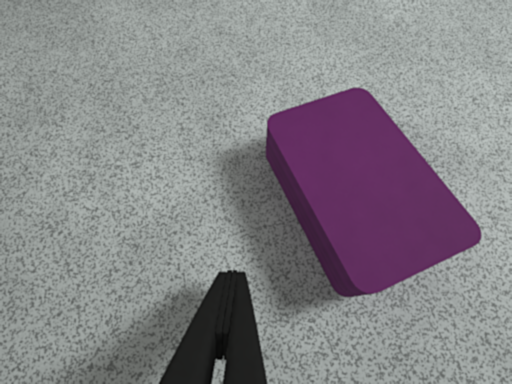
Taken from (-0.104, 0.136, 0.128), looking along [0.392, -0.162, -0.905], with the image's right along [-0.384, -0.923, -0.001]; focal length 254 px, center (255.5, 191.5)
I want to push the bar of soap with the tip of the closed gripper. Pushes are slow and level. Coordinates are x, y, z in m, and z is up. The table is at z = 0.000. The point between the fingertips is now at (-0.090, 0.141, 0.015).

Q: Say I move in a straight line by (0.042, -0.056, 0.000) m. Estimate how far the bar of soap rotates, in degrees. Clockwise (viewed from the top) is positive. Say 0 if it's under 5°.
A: 20
